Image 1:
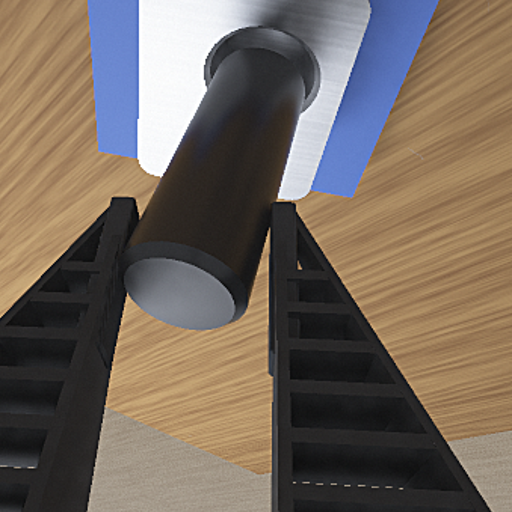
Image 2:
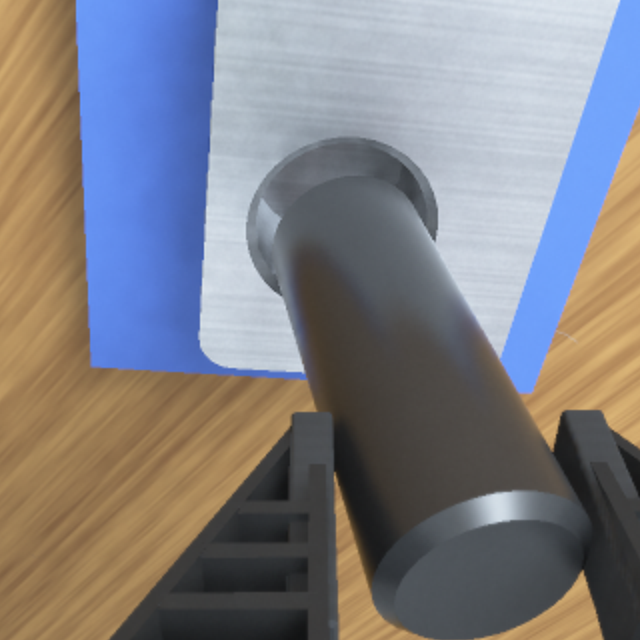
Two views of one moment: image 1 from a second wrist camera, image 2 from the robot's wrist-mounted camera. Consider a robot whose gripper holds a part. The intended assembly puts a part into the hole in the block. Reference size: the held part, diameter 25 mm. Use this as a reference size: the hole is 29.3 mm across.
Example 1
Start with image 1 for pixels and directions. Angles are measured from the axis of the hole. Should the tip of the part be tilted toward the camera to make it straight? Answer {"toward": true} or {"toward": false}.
{"toward": true}
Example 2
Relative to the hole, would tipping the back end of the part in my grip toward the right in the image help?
Yes
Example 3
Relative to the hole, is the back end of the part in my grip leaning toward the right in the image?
No
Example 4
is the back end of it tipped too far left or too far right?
left
